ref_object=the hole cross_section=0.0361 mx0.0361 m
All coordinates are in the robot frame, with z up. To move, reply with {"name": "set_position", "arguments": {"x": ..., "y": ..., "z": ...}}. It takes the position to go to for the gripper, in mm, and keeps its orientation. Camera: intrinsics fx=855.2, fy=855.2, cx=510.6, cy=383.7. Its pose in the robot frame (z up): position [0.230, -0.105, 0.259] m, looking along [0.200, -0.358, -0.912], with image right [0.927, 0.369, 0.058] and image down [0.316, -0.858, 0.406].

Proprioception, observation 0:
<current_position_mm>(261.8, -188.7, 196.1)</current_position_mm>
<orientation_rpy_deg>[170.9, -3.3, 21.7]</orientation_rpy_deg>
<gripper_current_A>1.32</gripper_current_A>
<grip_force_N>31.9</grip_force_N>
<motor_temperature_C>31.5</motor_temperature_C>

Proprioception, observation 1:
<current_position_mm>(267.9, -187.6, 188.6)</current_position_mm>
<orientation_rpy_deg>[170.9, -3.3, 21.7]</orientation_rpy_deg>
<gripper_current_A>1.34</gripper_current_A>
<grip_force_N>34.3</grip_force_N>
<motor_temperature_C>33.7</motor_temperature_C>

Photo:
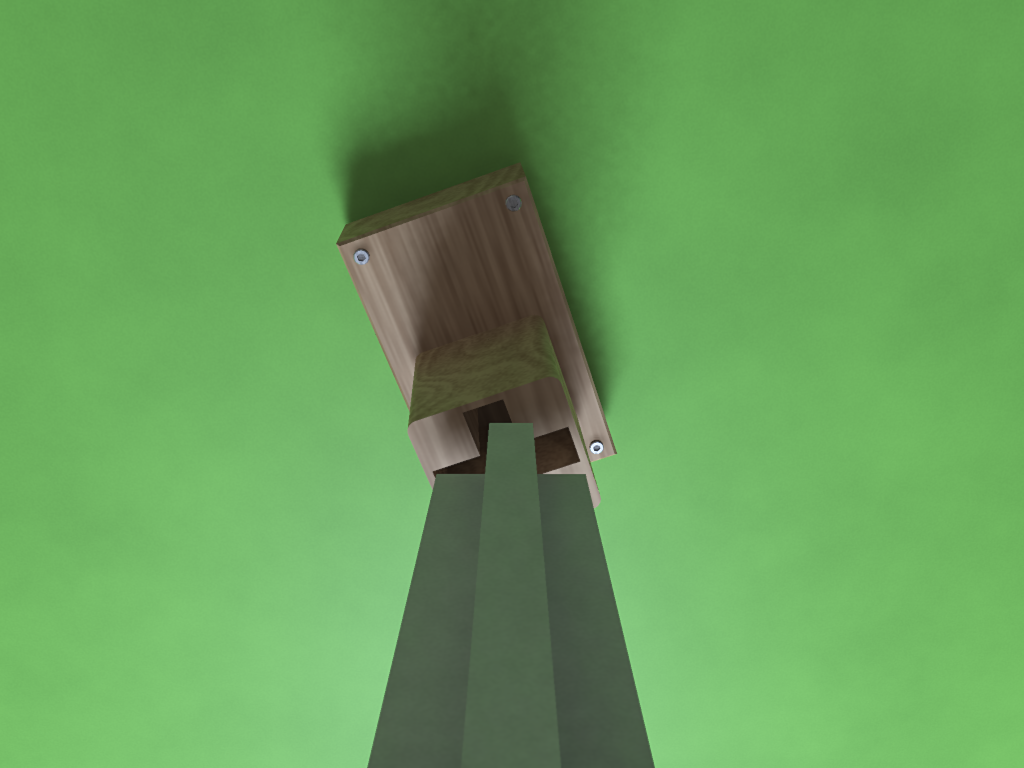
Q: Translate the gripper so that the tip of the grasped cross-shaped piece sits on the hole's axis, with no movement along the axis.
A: {"name": "set_position", "arguments": {"x": 267.0, "y": -186.6, "z": 188.6}}
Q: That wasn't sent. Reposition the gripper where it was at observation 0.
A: {"name": "set_position", "arguments": {"x": 261.8, "y": -188.7, "z": 196.1}}
